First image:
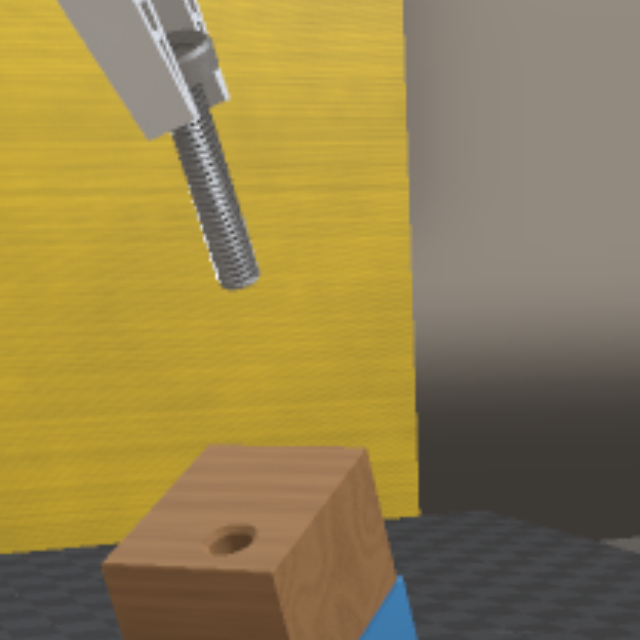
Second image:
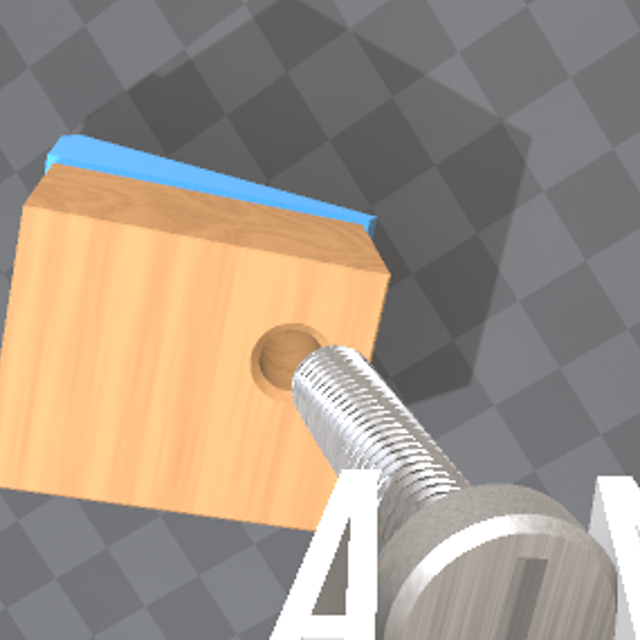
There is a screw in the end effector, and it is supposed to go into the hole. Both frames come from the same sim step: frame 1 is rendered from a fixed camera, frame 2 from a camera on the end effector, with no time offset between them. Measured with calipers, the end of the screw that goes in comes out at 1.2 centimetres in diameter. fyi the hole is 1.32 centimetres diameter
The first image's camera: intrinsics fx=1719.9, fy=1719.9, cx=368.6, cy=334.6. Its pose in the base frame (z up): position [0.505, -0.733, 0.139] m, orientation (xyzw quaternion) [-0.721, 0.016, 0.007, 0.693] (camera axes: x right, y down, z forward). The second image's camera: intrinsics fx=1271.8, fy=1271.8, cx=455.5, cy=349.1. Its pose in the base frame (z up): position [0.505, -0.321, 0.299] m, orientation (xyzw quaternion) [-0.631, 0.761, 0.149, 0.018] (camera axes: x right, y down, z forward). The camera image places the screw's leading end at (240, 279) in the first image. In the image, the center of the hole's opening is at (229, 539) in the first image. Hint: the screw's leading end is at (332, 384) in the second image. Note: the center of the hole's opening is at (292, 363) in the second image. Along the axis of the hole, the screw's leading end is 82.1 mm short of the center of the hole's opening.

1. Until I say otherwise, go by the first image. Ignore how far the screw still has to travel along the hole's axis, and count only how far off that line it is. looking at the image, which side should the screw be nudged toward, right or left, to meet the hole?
left
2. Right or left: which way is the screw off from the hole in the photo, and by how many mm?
Right, 21.8 mm
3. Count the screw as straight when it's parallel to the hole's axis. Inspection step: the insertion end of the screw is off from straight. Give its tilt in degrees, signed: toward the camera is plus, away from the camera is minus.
-7°
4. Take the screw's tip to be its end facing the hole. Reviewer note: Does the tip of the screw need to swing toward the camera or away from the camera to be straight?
The tip needs to swing 7° toward the camera.
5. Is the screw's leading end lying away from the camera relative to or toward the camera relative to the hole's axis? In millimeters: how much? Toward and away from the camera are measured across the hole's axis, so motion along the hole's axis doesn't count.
8.8 mm toward
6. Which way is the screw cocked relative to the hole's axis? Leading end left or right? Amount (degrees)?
3° right
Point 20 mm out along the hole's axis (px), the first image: (213, 481)
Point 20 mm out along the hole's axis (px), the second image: (299, 396)
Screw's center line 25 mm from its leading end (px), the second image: (379, 451)
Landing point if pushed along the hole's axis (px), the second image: (293, 250)
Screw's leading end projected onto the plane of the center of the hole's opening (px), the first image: (304, 534)
